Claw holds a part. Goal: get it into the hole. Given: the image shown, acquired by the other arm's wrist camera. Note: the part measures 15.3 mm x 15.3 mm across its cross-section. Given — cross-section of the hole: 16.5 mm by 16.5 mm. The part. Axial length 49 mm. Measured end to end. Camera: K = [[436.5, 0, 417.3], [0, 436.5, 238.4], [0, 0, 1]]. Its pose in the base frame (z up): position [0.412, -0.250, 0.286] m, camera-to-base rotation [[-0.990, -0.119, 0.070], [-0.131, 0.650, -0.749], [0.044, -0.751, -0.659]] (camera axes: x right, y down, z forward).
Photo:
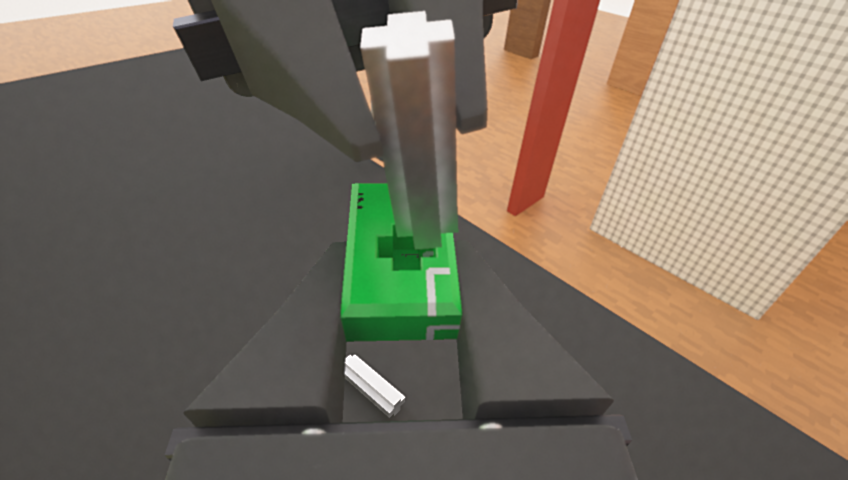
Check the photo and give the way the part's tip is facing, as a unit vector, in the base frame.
[-0.11, -0.18, -0.98]

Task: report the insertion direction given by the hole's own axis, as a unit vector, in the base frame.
[0.00, -0.16, -0.99]

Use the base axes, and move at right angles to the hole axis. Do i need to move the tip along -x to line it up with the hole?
No

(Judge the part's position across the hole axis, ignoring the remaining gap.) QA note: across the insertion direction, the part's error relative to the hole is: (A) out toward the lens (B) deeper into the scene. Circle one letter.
A

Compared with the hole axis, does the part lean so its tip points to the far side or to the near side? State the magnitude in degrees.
Far side, 1°

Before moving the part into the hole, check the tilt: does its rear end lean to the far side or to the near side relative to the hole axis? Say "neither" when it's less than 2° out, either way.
neither

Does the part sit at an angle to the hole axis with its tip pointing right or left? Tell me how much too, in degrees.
Right, 6°

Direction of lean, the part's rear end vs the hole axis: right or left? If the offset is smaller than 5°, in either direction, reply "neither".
Left

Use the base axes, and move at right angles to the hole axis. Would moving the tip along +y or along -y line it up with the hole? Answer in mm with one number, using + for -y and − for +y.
2

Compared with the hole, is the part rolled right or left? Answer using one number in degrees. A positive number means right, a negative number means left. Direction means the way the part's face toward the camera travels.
-1

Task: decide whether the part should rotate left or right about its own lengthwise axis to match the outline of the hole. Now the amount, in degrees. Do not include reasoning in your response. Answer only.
Right, 1°

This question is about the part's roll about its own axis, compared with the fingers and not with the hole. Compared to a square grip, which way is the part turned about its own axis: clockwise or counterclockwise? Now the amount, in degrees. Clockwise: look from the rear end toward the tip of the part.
Clockwise, 15°

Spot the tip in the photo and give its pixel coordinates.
(427,224)

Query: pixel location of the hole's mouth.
(406,245)

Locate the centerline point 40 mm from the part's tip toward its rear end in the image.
(412,83)

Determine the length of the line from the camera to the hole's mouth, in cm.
12.2 cm

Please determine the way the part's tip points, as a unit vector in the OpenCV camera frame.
[0.09, 0.63, 0.77]

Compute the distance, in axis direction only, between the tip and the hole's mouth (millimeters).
12 mm

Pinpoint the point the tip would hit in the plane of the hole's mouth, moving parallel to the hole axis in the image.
(425,253)

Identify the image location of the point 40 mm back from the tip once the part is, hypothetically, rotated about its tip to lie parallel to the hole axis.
(435,81)

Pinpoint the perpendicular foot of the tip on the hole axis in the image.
(406,216)
